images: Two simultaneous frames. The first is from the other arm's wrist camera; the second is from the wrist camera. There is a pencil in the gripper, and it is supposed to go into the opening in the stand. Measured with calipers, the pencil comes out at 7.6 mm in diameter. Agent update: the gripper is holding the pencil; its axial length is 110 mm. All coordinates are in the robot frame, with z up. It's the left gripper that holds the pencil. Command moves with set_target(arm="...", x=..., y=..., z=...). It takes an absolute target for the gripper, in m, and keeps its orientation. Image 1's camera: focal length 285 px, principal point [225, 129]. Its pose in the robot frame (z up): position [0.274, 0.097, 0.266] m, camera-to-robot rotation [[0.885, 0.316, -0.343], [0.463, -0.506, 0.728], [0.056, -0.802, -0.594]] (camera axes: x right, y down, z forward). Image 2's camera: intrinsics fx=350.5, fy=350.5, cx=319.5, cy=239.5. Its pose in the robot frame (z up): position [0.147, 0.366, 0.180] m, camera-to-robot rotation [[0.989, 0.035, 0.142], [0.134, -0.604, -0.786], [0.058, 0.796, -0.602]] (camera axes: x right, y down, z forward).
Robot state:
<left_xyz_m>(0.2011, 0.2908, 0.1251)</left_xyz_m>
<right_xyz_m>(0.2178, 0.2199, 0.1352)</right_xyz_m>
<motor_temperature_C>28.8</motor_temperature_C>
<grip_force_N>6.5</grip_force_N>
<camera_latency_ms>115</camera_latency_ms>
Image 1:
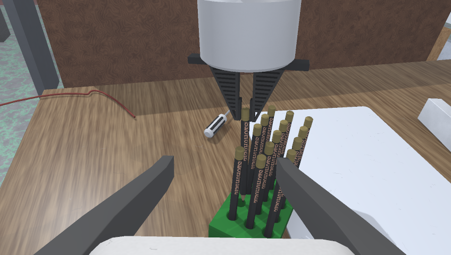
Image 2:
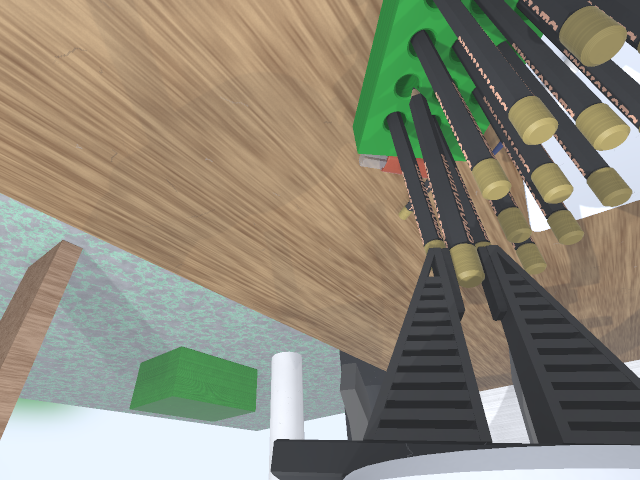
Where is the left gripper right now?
(0.2011, 0.2908, 0.1251)

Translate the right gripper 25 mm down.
set_target(arm="right", x=0.2178, y=0.2199, z=0.1102)
